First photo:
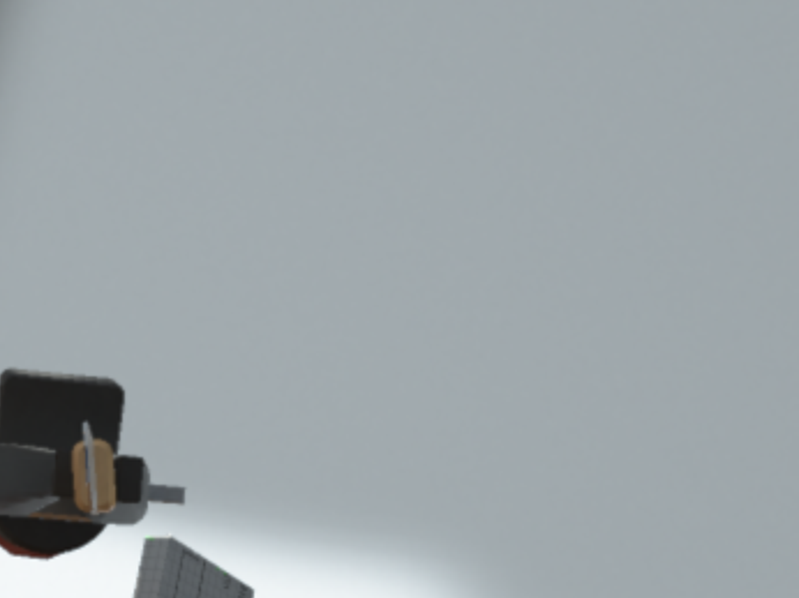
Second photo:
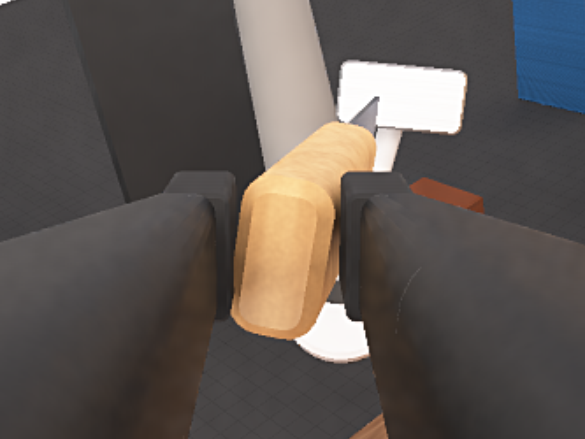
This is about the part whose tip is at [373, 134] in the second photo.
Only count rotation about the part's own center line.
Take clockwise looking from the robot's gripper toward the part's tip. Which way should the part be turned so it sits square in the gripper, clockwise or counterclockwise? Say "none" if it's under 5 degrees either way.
counterclockwise

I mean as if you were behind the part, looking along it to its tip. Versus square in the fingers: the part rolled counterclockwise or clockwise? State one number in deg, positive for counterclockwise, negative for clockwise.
-9

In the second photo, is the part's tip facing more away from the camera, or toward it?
away
